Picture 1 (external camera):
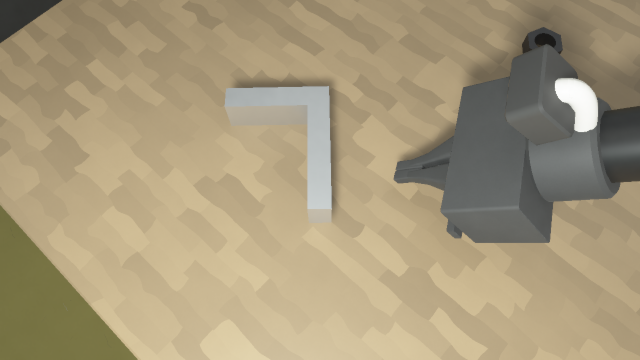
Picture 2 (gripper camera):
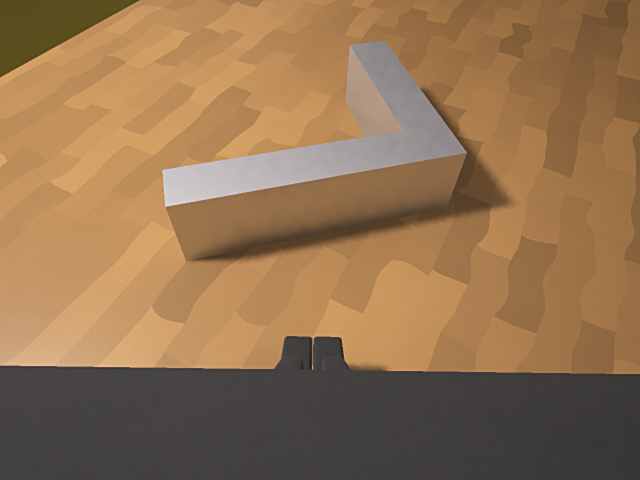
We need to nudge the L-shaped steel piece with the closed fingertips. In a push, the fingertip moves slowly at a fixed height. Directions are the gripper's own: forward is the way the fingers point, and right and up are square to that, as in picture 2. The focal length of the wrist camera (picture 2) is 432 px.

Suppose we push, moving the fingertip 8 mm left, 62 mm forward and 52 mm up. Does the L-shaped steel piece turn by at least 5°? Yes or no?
Yes

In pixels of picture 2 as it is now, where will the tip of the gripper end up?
(298, 174)

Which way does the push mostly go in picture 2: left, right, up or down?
up

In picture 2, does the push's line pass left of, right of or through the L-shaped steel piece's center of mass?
Left of it
